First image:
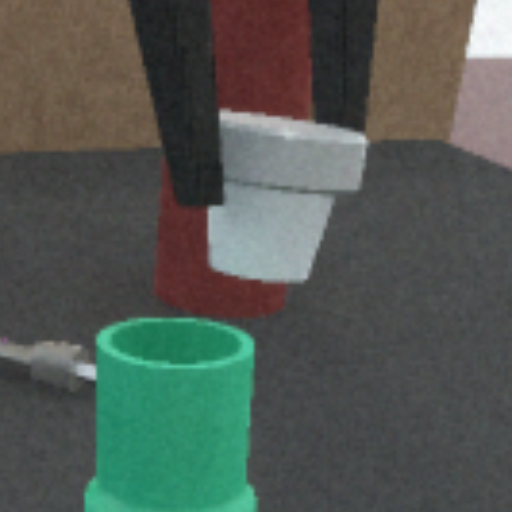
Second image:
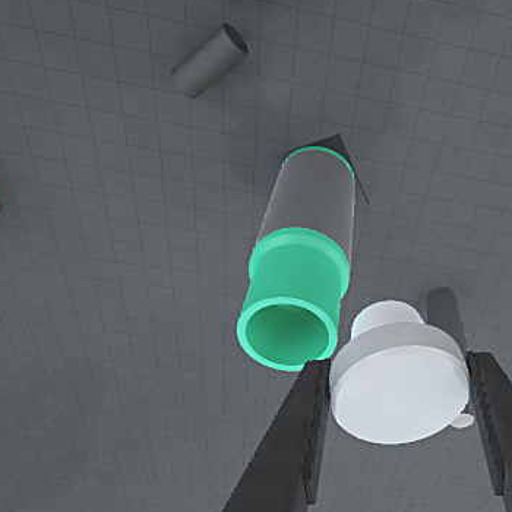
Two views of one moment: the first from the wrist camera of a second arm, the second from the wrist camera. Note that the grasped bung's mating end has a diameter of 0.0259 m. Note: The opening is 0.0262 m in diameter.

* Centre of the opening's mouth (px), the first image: (175, 341)
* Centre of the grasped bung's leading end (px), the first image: (258, 271)
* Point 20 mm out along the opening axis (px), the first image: (179, 236)
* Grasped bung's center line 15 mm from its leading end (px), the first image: (269, 195)
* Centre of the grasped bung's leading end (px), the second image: (387, 328)
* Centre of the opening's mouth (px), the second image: (287, 336)
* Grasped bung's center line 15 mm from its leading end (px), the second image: (394, 363)
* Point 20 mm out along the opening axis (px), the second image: (278, 383)
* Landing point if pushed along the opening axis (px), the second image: (386, 314)
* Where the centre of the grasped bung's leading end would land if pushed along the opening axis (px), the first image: (256, 303)

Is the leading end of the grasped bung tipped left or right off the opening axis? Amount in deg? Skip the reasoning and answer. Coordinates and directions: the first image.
Left, 5°

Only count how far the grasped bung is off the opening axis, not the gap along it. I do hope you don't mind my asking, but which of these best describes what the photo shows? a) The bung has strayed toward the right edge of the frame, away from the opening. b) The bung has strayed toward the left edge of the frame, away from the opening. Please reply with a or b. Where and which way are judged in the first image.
a

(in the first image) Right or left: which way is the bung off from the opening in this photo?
It's off to the right.

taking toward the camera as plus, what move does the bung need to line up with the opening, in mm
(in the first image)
+28.0 mm

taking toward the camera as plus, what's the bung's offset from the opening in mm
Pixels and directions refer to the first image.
-28.0 mm

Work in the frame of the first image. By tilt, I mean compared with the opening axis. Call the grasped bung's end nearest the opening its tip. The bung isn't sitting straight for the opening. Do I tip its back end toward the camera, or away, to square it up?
Toward

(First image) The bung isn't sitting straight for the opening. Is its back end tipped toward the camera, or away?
Away
